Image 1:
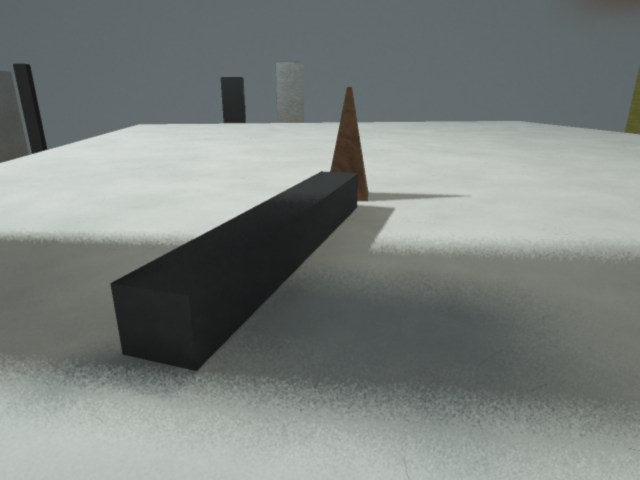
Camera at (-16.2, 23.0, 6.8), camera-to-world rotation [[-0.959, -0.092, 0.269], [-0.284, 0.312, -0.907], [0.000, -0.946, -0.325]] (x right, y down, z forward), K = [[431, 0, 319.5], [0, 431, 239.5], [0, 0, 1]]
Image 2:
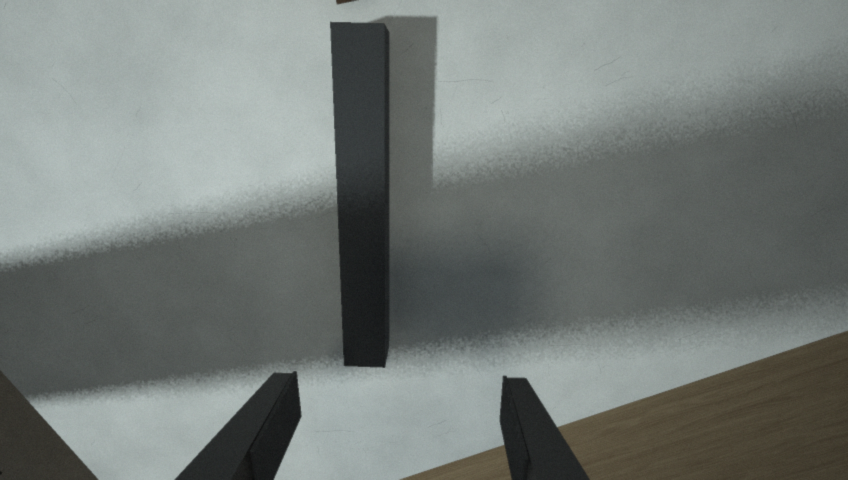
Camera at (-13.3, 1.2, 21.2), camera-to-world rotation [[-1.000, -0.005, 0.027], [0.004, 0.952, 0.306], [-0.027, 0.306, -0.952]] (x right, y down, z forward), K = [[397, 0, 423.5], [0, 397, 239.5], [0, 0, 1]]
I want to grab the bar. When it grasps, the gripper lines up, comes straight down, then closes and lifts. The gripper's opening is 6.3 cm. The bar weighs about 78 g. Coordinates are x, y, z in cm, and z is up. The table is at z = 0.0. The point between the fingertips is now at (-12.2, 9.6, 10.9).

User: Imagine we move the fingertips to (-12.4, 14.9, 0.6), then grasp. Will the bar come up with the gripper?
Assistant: No

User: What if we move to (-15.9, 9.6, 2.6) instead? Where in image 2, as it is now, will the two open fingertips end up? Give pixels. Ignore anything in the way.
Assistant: (423, 285) and (547, 286)

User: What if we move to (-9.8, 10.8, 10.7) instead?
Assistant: (231, 417) and (422, 422)

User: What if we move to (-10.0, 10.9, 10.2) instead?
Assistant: (247, 410) and (430, 414)

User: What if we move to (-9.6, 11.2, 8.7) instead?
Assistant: (255, 387) and (420, 391)

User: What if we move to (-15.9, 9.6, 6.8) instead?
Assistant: (420, 328) and (575, 330)

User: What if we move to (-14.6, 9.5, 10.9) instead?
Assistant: (373, 392) and (577, 396)
